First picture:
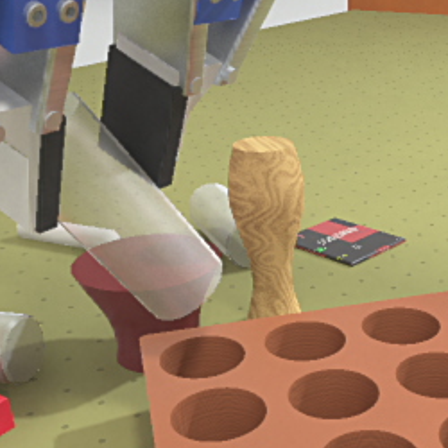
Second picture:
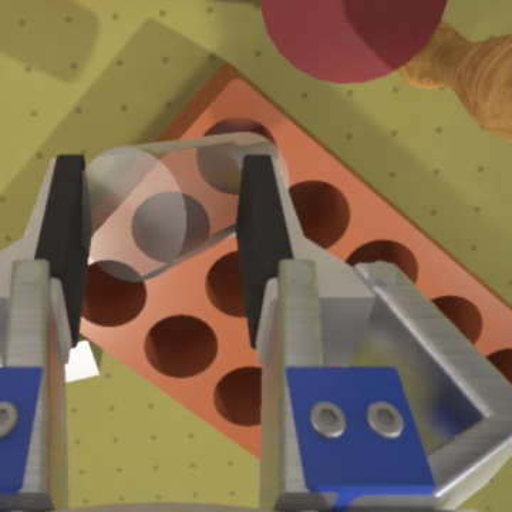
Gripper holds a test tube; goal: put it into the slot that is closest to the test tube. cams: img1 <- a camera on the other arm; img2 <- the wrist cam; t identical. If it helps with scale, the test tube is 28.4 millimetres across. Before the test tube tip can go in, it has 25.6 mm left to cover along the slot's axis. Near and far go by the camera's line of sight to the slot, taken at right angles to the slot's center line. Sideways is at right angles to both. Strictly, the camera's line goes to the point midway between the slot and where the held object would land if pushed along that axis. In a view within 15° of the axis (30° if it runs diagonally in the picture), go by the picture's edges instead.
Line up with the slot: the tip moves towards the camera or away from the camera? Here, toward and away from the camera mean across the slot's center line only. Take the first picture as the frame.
towards
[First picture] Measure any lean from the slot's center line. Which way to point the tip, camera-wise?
Toward the camera.
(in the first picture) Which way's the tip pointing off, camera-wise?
Away from the camera.
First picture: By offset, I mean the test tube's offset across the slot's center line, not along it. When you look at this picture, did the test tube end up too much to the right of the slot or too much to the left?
left
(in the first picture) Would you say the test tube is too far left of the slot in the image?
Yes
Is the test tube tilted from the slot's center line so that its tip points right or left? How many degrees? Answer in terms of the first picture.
right, 30°
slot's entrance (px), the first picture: (202, 356)
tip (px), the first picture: (188, 287)
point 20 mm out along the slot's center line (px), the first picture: (195, 304)
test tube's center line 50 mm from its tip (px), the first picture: (82, 177)
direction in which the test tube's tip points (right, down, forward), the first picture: [0.44, 0.56, 0.70]
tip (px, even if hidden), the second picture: (246, 176)
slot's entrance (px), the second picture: (237, 156)
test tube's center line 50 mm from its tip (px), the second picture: (168, 201)
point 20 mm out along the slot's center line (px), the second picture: (244, 177)
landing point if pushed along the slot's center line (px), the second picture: (236, 150)
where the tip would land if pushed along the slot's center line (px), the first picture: (196, 354)
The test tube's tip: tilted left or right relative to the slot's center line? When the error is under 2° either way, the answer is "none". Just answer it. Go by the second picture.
right
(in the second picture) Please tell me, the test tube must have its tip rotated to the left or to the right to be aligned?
To the left.
